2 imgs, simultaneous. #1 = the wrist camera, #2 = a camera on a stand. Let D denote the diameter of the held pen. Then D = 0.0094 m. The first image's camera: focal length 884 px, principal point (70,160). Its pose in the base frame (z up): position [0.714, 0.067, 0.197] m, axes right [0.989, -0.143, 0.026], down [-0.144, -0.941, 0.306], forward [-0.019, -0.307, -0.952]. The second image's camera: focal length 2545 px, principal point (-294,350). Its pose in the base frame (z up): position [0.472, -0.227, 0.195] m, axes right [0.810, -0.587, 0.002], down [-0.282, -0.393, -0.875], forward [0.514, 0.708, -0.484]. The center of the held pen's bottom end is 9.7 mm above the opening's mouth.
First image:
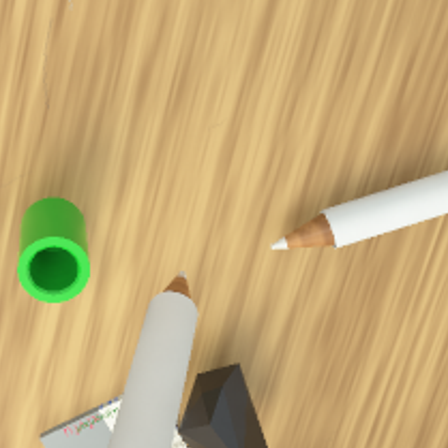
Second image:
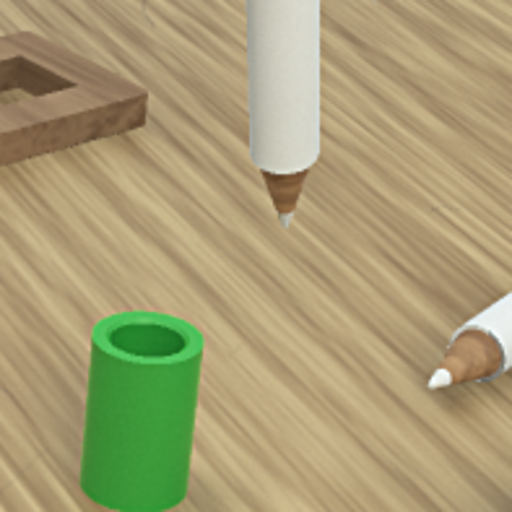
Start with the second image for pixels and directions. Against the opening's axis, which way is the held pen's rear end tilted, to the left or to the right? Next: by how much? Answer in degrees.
Left, 6.1°

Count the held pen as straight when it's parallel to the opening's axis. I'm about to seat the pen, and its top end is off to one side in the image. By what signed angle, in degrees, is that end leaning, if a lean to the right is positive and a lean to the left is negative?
-6.1°

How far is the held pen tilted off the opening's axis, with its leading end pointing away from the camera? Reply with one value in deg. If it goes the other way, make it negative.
16.7

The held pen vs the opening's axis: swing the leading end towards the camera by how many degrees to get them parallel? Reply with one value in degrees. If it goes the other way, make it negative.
16.7

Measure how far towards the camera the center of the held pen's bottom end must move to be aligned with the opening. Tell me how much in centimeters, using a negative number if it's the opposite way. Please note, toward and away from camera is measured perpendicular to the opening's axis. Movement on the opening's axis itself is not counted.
2.0

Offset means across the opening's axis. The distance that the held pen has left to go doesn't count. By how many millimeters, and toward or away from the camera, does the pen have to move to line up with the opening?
20 mm toward the camera.

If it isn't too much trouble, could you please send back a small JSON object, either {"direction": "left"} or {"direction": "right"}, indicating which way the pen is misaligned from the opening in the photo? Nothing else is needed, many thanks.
{"direction": "right"}

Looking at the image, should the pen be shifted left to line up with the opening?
Yes
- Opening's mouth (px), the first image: (53,270)
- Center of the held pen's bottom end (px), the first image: (182,272)
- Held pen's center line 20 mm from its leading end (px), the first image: (167,332)
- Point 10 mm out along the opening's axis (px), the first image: (54,291)
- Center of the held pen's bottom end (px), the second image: (285,225)
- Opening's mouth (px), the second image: (147,337)
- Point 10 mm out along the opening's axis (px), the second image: (154,272)
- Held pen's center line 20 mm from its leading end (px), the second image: (283,117)
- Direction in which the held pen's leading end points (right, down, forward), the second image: [0.17, 0.71, 0.68]
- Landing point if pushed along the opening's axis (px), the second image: (277,286)
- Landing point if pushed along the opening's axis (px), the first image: (175,252)

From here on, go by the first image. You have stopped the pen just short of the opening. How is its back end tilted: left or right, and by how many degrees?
Left, 16.8°

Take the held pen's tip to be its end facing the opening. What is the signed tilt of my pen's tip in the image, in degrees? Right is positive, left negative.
16.8°

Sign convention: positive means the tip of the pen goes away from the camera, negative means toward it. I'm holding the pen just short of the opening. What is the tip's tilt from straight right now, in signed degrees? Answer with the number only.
-6.0

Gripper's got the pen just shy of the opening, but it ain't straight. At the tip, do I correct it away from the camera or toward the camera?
Away
